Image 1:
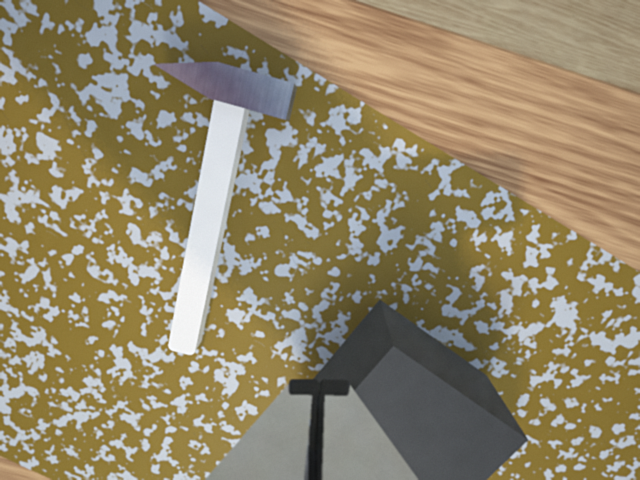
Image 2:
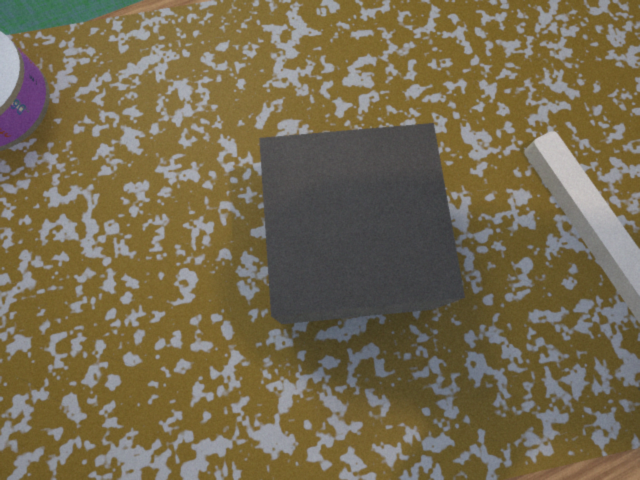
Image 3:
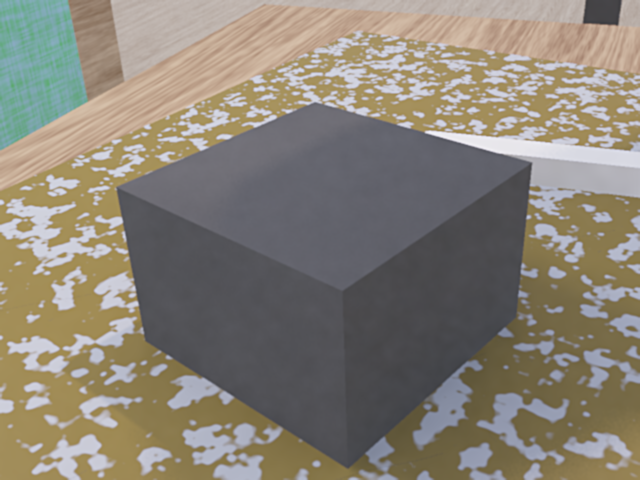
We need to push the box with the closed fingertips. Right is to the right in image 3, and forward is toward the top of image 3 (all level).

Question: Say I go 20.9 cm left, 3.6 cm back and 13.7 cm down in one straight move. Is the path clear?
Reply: No.
